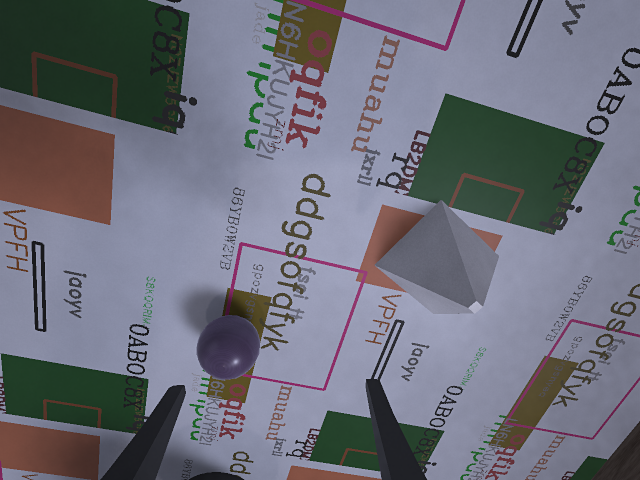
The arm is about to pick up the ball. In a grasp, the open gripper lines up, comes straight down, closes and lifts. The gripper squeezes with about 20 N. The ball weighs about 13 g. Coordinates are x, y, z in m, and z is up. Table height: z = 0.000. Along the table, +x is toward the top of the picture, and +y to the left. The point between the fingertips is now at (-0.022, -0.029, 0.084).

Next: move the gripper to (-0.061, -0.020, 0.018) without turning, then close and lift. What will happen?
A finger hits the ball on the way in.

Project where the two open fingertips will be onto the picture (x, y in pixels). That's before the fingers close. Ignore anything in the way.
(219, 351) and (328, 348)

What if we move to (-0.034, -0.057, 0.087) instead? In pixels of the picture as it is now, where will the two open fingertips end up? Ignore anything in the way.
(269, 420) and (445, 414)

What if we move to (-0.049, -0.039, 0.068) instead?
(231, 408) and (380, 403)

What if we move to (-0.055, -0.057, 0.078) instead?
(275, 439) and (429, 433)

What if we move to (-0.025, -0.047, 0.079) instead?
(243, 385) and (413, 379)
